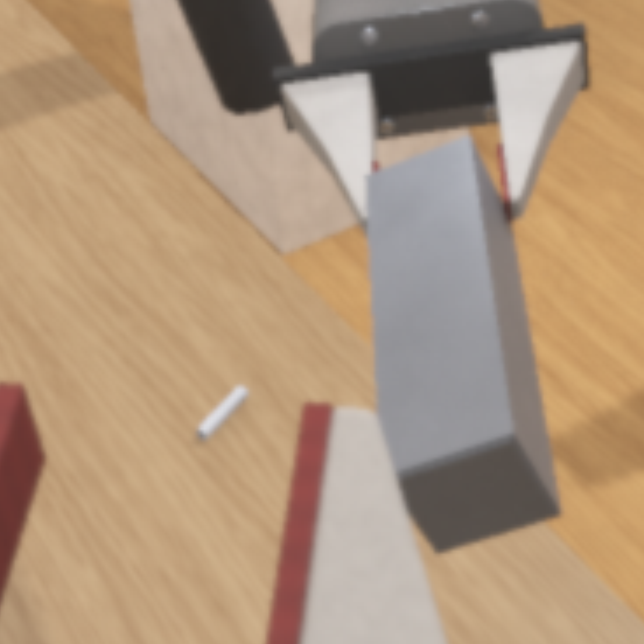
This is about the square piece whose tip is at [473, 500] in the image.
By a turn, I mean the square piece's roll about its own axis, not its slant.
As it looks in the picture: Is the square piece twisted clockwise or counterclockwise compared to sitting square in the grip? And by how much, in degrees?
15° counterclockwise
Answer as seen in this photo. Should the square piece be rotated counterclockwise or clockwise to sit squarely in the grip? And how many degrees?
15° clockwise
